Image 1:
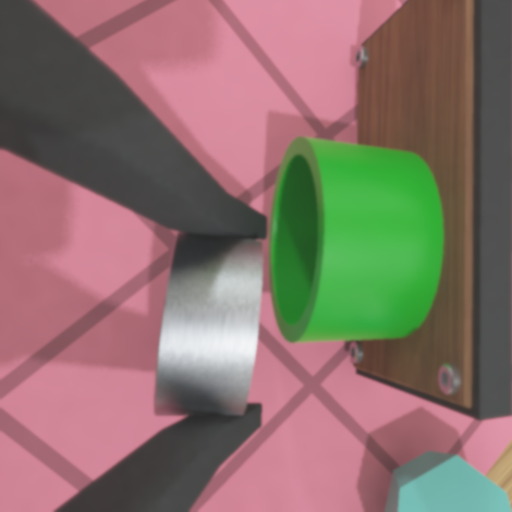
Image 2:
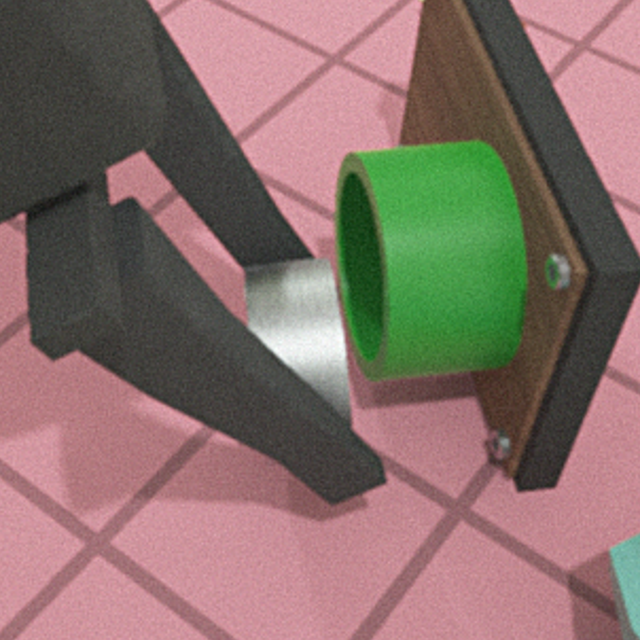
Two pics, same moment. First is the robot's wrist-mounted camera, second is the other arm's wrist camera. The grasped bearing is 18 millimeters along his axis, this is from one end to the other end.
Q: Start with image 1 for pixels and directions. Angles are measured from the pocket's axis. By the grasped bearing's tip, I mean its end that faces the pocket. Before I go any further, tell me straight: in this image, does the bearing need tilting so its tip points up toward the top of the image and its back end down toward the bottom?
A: Yes
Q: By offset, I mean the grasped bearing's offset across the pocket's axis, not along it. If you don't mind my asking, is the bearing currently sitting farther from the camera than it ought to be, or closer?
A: farther
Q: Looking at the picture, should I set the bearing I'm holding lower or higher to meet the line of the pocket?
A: higher
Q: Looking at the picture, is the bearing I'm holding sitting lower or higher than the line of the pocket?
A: lower
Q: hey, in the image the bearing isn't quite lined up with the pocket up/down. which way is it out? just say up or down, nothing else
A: down
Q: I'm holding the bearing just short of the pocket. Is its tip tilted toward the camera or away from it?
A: Toward the camera.
